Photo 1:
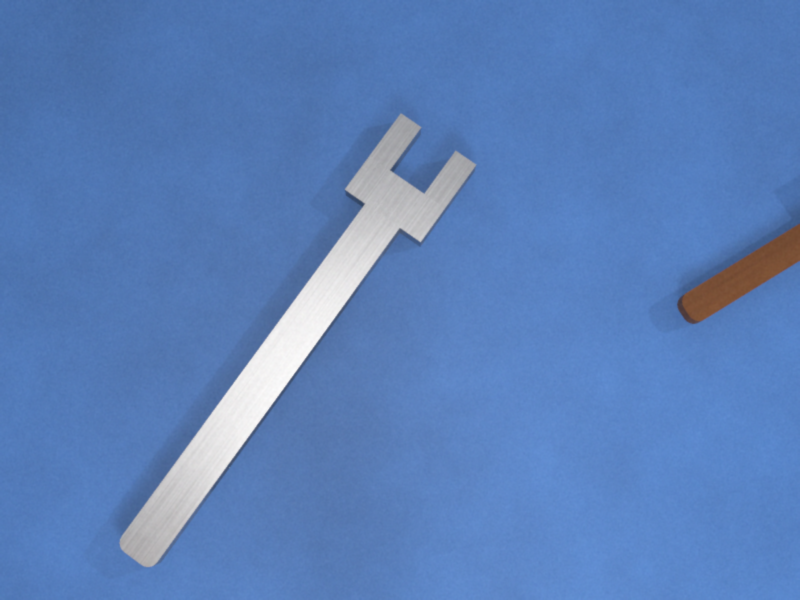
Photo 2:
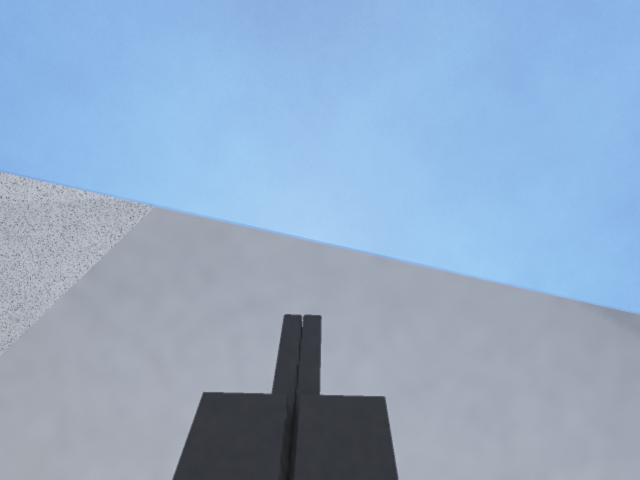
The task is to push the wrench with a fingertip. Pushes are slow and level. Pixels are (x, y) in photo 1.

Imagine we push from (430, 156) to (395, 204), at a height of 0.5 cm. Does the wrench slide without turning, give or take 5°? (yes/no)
yes
